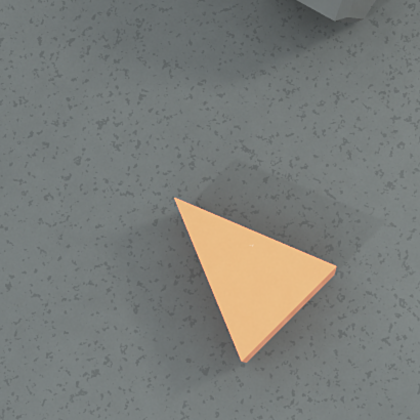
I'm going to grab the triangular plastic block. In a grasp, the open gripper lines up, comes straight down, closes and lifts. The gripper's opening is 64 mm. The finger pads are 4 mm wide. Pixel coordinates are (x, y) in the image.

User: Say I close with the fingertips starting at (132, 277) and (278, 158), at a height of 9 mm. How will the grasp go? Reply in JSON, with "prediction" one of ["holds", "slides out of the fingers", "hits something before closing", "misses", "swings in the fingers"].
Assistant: {"prediction": "holds"}
